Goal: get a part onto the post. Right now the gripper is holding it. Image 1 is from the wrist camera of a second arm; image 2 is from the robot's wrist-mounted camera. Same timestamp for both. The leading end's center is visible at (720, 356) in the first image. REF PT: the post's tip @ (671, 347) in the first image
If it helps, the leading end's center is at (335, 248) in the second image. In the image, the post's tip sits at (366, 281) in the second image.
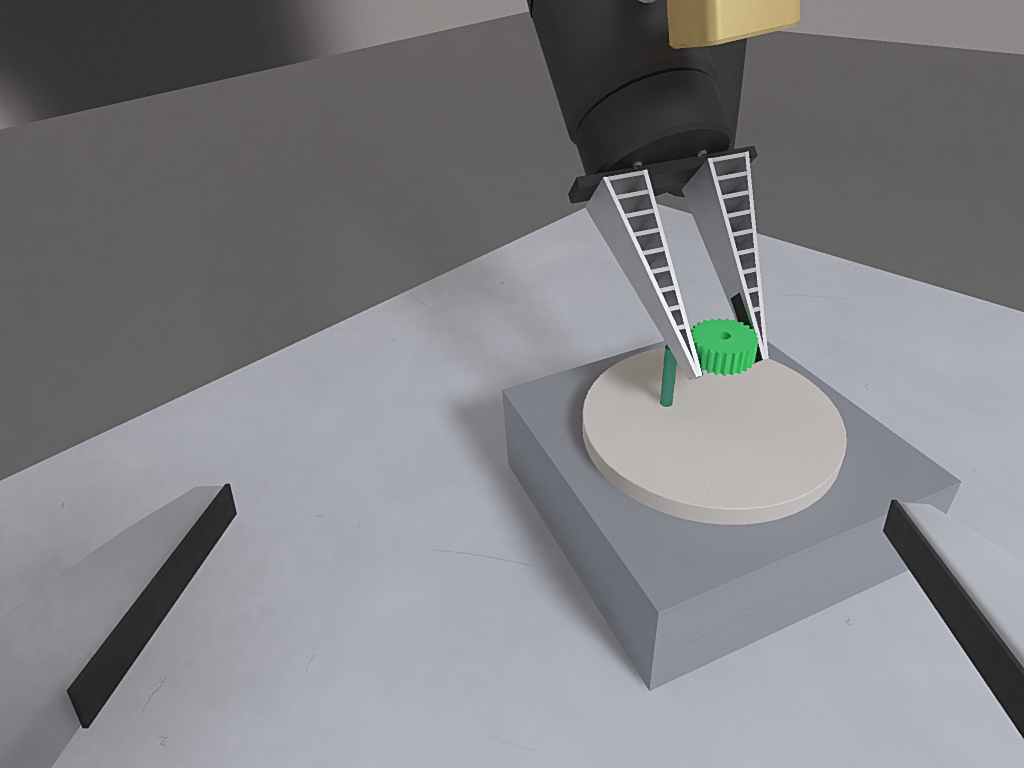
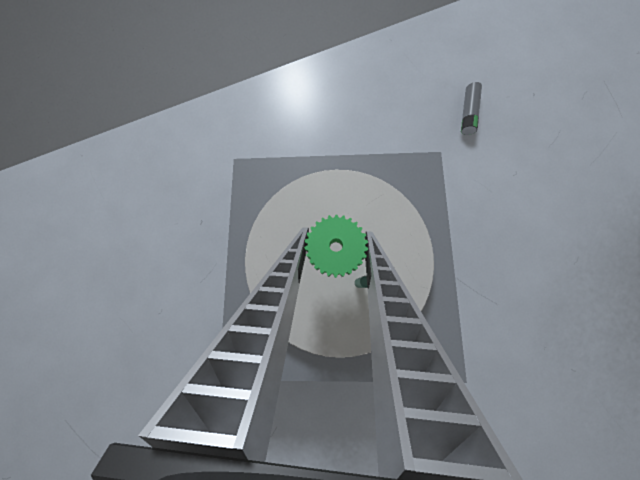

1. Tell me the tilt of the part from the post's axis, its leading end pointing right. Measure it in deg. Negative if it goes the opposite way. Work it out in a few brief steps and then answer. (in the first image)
Leading end at (720, 356)
10 mm back along its center line: (723, 338)
If it were straight, that would be at (723, 338)
The difference has a component of 0.0 px left
At about 2.28 px/mm, that's 0.0 / 2.28 = 0.0 mm
Its back end leans asin(0.0 / 10) = 0° that way
Final answer: 0
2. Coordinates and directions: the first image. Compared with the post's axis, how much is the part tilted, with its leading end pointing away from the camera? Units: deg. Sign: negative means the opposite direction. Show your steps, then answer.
Leading end at (720, 356)
10 mm back along its center line: (723, 338)
If it were straight, that would be at (723, 338)
The difference has a component of 0.0 px farther from the camera
At about 1.18 px/mm, that's 0.0 / 1.18 = 0.0 mm
Its back end leans asin(0.0 / 10) = 0° that way
Final answer: 0
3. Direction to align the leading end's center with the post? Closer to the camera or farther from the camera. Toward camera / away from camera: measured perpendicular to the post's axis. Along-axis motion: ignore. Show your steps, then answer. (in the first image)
Leading end at (720, 356), post at (671, 347)
Gap along the axis ≈ 0.2 mm
Pushed straight on, it lands at (720, 356)
Its miss has a component of 4.7 px closer to the camera
Scale that way ≈ 1.18 px/mm
Offset = 4.7 / 1.18 = 4.0 mm
Final answer: Farther
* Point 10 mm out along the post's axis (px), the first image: (673, 329)
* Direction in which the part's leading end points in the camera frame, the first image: [0.06, 0.80, 0.60]
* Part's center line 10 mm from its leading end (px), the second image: (336, 245)
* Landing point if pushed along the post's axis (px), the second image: (335, 248)
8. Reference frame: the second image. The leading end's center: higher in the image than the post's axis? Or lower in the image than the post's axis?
Higher
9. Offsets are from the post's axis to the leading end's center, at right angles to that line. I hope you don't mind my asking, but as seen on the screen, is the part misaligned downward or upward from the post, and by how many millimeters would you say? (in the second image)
Upward, 17.2 mm
